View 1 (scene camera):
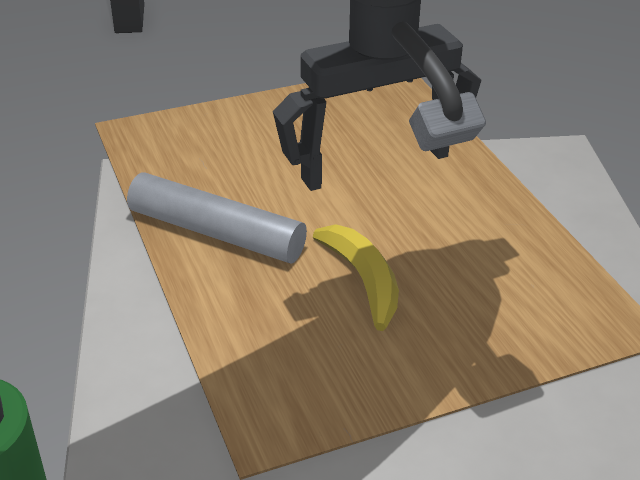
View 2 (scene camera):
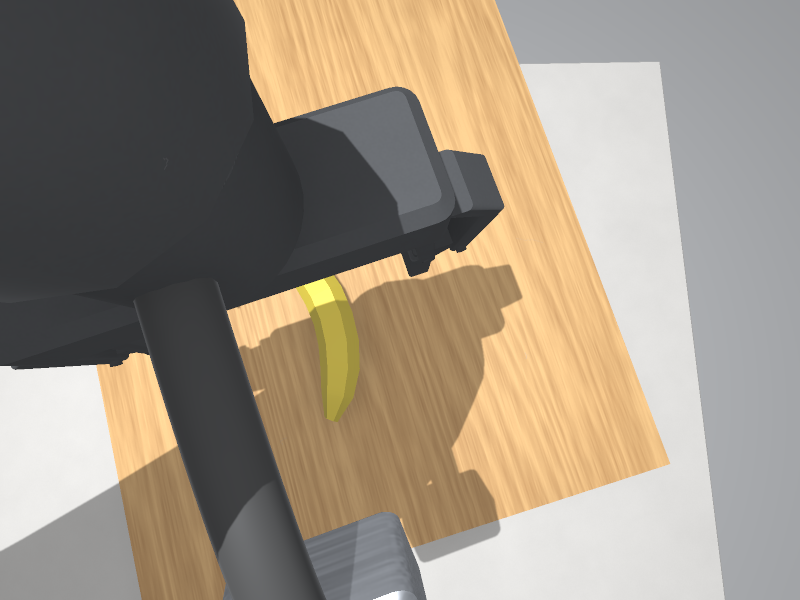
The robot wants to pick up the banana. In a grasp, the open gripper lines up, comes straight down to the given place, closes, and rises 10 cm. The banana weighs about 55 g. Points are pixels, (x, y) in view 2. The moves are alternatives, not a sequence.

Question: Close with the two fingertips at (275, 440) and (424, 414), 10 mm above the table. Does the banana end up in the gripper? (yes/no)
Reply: no

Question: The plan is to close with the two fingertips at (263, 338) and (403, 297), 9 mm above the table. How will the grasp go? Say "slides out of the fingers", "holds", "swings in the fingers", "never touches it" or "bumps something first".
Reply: holds

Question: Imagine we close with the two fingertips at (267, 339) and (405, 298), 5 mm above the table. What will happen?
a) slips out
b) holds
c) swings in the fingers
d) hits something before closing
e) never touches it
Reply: b
